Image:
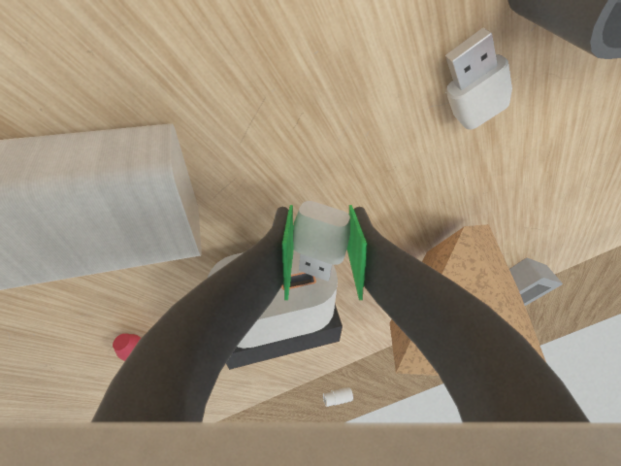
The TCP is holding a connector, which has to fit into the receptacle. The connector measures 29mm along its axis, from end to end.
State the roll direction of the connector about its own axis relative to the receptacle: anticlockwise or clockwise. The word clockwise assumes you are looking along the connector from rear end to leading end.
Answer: clockwise

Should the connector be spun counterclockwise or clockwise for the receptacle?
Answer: Counterclockwise

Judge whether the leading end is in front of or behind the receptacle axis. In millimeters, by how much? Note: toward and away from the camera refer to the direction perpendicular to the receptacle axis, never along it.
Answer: in front, 0.7 mm

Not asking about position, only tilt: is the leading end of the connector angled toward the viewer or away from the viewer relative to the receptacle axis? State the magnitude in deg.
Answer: toward, 6 deg

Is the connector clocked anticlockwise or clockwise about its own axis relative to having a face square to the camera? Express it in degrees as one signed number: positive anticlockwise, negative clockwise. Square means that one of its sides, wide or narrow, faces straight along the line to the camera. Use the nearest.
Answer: -14

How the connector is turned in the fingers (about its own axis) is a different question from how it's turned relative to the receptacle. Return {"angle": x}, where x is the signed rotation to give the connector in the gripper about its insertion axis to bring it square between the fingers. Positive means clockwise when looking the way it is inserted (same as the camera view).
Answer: {"angle": -21}

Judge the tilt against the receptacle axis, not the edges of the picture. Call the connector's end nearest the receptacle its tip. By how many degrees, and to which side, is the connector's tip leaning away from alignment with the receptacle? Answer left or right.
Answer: 5 degrees, left

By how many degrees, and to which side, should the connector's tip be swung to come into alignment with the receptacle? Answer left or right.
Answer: 5 degrees, right

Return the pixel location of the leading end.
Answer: (315, 272)

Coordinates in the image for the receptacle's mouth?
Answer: (297, 280)

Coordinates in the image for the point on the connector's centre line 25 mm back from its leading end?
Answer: (322, 223)

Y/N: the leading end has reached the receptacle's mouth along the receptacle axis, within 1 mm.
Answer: no

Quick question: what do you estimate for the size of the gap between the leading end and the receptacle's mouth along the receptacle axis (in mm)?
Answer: 7.0 mm

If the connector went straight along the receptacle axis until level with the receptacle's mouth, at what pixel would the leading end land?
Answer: (315, 281)

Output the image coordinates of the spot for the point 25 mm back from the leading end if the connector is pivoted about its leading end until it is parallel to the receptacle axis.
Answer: (316, 228)
